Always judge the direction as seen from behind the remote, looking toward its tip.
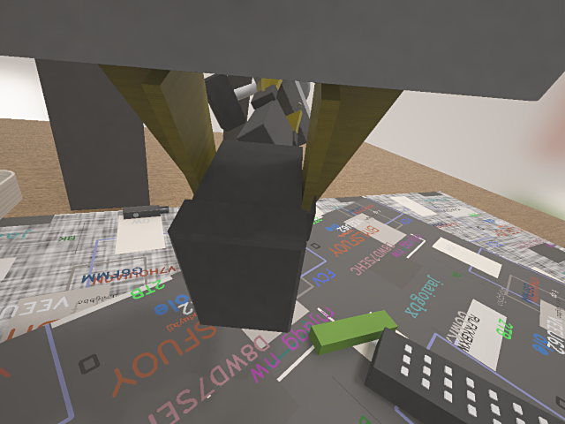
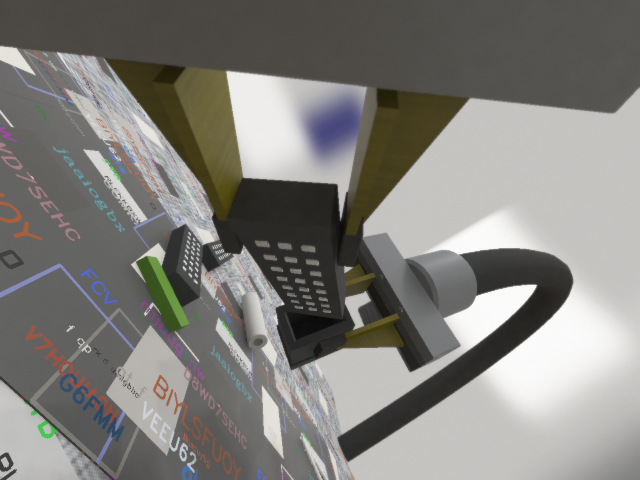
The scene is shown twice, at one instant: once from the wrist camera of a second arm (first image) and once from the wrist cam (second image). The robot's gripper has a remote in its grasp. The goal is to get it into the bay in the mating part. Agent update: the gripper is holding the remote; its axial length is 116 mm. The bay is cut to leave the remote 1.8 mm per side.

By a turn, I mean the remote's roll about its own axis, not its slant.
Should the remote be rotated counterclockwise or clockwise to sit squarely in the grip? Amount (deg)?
counterclockwise, 4 degrees
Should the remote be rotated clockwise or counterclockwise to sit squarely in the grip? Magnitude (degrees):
counterclockwise, 4 degrees
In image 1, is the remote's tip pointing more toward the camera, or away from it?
toward
